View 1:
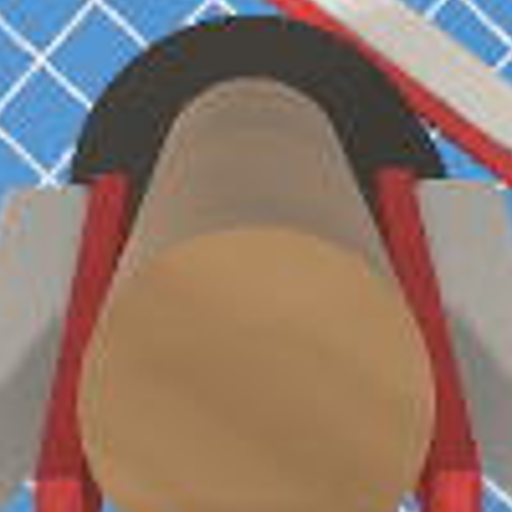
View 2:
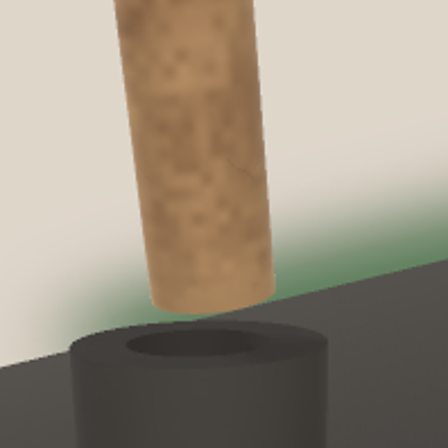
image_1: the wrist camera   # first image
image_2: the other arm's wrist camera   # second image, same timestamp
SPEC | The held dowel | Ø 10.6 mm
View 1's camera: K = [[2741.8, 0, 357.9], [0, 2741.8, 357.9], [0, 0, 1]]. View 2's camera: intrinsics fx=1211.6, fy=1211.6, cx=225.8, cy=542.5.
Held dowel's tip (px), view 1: (252, 169)
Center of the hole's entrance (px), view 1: (251, 199)
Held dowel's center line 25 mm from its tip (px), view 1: (253, 214)
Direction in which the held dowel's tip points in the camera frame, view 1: [-0.04, -0.16, 0.99]
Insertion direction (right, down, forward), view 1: [0.03, -0.01, 1.00]
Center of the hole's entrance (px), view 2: (198, 342)
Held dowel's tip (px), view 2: (213, 294)
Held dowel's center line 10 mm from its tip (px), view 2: (201, 174)
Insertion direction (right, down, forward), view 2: [0.02, 0.94, 0.34]
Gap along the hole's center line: 4 mm
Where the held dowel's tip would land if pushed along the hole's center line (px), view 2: (214, 340)
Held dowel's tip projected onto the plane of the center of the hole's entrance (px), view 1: (256, 173)
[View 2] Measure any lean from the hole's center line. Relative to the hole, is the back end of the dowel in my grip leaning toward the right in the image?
No
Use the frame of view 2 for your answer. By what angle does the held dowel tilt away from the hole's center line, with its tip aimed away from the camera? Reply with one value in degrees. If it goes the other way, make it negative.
8
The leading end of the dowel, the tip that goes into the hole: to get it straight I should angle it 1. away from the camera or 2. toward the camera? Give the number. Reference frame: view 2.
2
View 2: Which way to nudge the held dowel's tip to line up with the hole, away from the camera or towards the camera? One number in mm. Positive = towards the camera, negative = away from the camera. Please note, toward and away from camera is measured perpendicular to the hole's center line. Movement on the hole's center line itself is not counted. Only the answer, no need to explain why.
1
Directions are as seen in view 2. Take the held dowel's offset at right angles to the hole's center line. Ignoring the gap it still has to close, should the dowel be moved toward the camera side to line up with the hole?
Yes
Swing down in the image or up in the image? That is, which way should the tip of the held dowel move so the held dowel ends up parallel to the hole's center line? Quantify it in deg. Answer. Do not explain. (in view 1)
8° down
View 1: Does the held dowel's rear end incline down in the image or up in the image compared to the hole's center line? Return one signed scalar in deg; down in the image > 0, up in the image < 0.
8
